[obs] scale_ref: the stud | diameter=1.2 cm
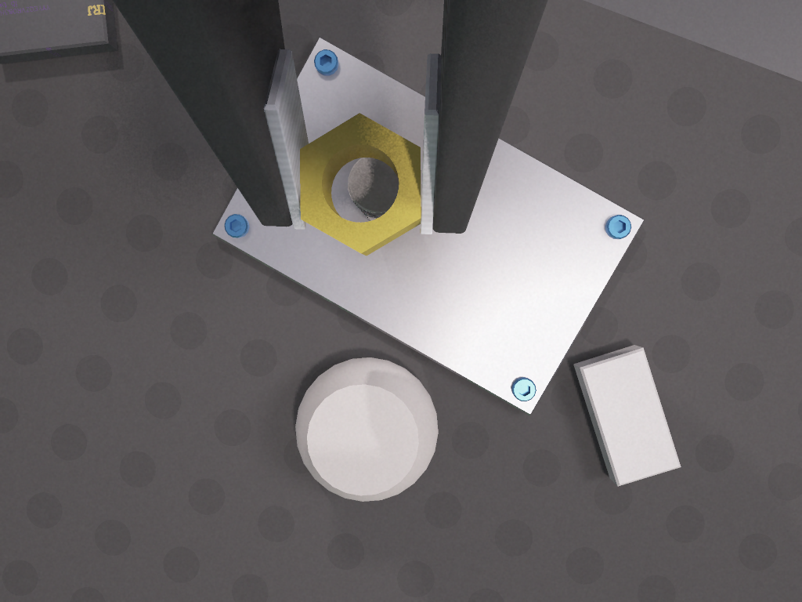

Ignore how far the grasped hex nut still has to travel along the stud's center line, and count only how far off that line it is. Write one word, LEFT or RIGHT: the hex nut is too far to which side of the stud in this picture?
LEFT
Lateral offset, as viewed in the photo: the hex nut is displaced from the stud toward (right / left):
Left
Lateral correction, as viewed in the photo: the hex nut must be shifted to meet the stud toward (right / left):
Right
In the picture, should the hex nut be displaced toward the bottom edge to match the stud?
No
